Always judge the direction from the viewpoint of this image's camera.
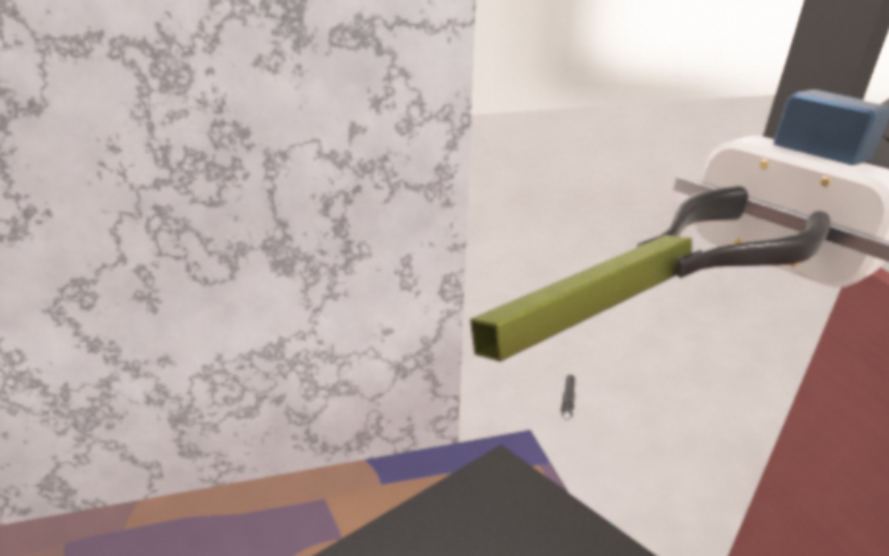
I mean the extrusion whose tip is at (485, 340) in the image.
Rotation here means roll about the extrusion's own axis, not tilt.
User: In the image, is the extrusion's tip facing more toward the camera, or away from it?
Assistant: Toward

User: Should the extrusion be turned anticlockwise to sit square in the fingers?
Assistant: No

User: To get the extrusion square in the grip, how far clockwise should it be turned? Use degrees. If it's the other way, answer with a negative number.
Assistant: 15
